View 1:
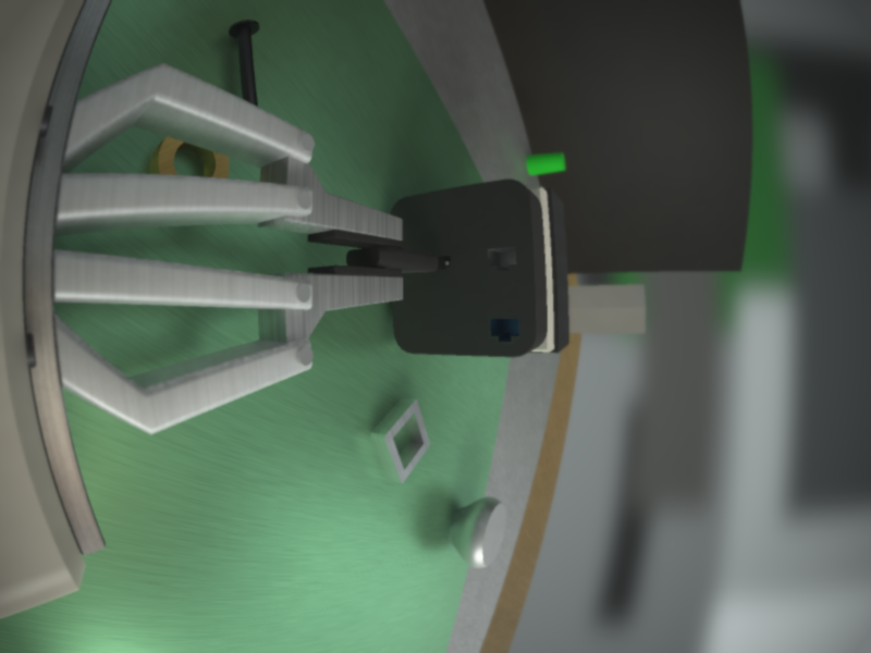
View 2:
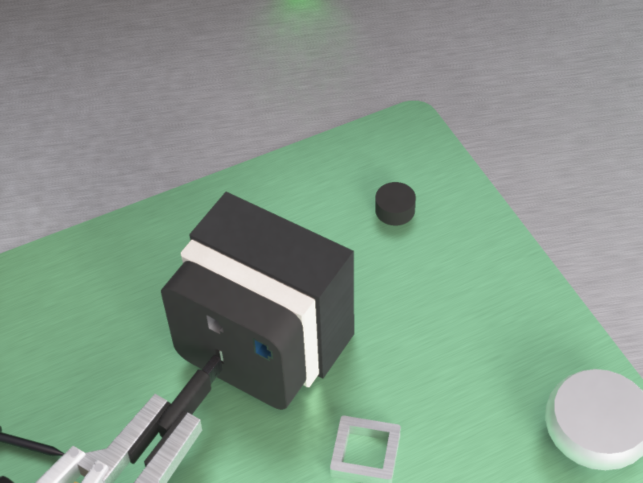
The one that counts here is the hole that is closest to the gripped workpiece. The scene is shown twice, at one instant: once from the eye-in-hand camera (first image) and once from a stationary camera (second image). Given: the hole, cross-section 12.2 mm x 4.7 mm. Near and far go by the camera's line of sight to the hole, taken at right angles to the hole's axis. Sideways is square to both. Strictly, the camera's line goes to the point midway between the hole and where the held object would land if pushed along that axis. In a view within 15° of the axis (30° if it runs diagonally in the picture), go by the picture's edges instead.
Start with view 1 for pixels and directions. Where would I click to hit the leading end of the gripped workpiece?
(433, 265)
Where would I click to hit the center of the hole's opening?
(437, 262)
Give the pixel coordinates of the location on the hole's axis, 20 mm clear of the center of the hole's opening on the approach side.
(413, 258)
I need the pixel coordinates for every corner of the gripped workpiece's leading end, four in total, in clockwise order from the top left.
(421, 260), (446, 259), (446, 269), (421, 270)
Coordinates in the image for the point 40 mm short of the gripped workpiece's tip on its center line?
(377, 259)
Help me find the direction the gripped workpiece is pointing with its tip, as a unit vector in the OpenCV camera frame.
[0.47, -0.10, 0.88]
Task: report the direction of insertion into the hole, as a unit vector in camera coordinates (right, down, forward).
[0.47, -0.10, 0.88]
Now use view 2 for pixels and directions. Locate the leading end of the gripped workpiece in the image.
(218, 362)
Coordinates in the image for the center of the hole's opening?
(219, 356)
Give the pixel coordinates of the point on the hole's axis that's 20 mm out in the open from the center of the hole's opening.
(197, 384)
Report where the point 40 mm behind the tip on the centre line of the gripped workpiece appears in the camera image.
(172, 420)
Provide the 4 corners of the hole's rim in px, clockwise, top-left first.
(214, 347), (221, 351), (223, 364), (216, 360)
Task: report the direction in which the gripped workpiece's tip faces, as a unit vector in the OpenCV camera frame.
[0.53, -0.68, 0.51]
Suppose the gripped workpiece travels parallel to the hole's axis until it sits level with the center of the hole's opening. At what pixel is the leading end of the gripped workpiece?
(221, 357)
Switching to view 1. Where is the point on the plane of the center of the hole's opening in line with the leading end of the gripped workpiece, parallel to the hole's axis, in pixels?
(437, 265)
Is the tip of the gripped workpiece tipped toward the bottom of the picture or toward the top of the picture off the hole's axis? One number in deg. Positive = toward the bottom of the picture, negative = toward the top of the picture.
0
